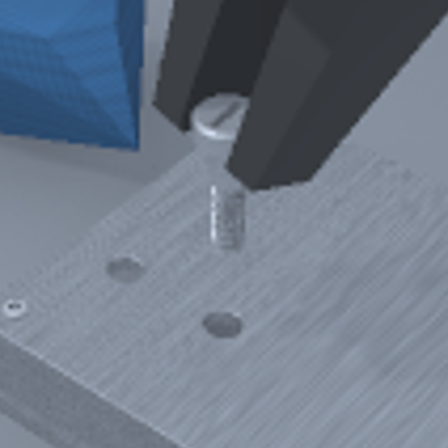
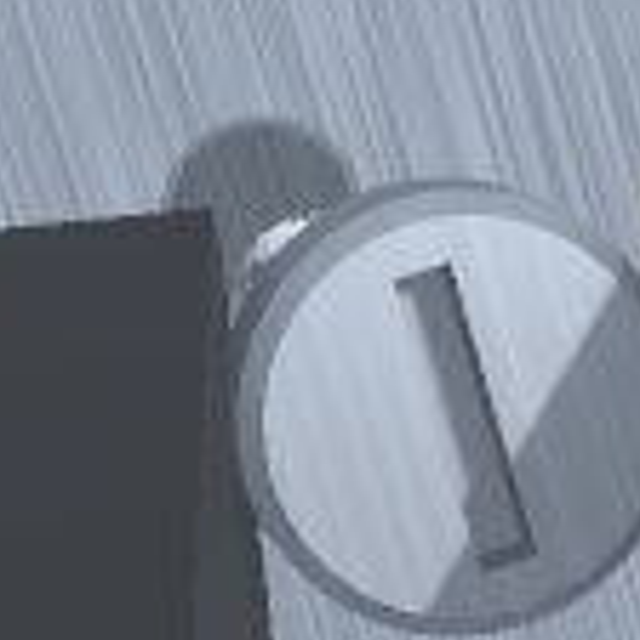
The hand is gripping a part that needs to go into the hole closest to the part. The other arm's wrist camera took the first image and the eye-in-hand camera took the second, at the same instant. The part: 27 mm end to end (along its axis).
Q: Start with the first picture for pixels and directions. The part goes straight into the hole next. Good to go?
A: Not yet. Swing the part's back end 3.8° to the right and 2.8° further from the camera, pivoting on its tip. Then slide it straight in.
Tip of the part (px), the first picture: [228, 242]
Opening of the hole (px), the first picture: [223, 323]
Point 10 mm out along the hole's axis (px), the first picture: [226, 279]
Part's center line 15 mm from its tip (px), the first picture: [228, 174]
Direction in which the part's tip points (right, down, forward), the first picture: [0.06, 0.82, 0.57]
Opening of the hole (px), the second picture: [262, 219]
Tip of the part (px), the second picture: [321, 301]
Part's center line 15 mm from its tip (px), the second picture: [391, 358]
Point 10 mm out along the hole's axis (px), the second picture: [294, 268]
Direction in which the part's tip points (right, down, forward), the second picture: [-0.12, -0.24, 0.96]
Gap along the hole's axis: 19 mm
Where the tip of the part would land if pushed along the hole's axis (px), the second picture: [257, 205]
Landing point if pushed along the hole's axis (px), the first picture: [221, 325]
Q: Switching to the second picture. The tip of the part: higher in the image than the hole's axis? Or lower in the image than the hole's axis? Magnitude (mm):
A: 1 mm higher
